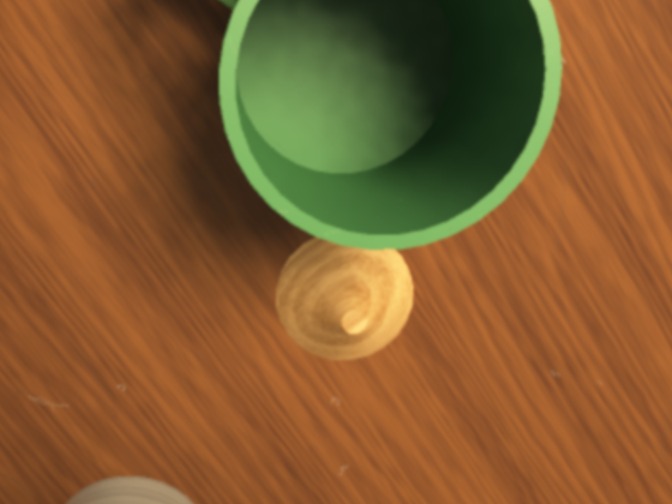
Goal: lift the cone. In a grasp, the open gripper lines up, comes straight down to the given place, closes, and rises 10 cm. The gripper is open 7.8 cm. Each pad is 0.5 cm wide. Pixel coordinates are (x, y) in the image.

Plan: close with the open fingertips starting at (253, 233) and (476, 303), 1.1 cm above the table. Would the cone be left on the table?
Yes.
